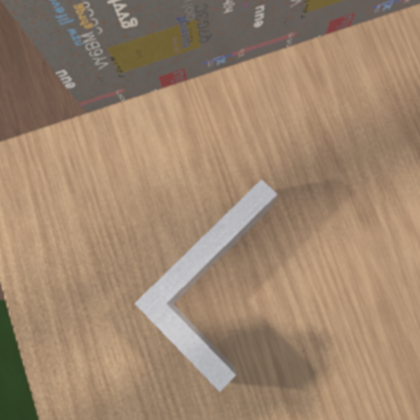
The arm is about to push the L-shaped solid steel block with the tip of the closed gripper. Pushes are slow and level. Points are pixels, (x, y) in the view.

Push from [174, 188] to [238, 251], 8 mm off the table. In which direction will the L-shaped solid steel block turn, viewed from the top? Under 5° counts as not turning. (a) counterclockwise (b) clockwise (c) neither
b
